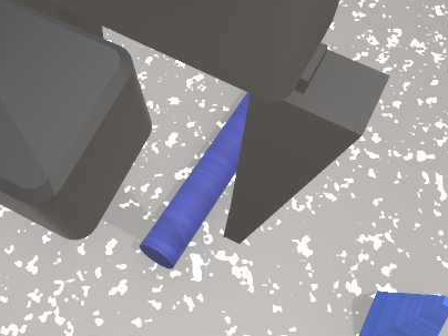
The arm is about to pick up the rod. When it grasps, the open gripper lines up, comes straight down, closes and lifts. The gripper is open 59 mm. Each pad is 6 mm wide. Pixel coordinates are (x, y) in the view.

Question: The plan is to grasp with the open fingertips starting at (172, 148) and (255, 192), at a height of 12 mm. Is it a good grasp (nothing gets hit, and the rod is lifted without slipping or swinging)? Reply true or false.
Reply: true
